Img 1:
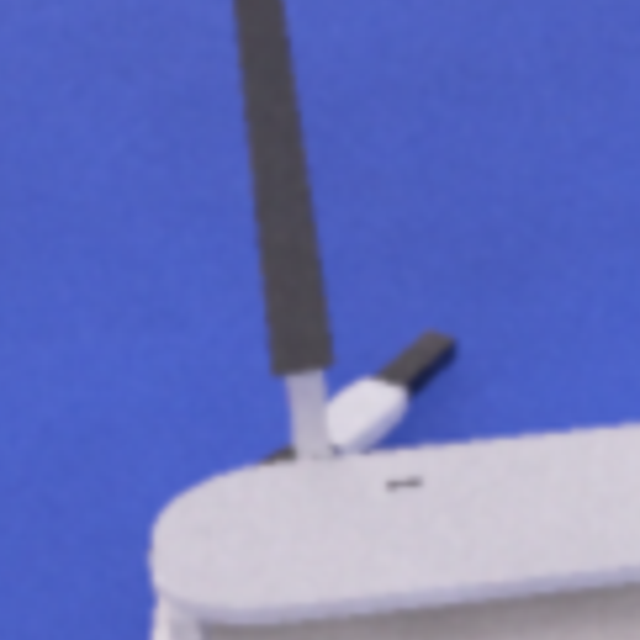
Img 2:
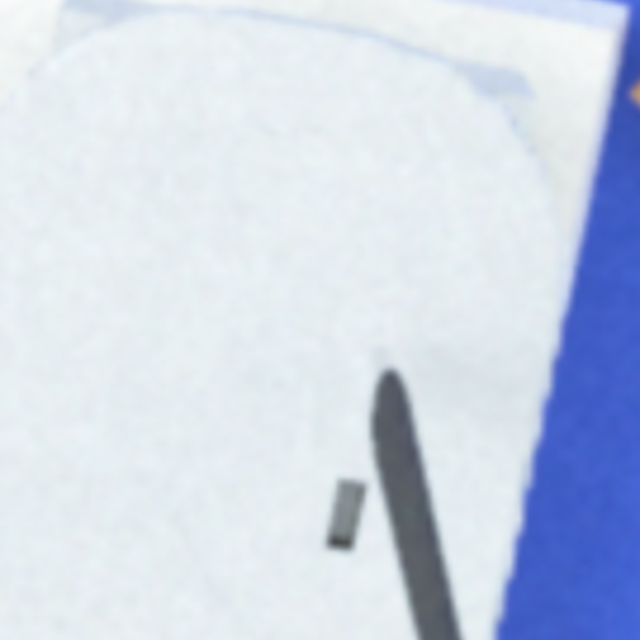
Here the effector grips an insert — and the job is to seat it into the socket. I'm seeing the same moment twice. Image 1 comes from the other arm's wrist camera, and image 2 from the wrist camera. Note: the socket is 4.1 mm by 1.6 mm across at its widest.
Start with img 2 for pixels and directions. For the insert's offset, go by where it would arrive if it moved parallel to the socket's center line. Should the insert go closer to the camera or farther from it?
Farther
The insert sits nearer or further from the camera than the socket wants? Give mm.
Nearer, 9 mm.
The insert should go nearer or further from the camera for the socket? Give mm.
Further, 9 mm.
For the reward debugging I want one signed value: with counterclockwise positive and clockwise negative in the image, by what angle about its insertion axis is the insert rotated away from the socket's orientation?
13.8°
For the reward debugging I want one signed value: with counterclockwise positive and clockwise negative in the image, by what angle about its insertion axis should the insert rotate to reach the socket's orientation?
-13.8°
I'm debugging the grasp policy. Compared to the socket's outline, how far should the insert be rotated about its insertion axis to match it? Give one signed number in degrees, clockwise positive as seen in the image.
13.8°
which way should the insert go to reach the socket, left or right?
left
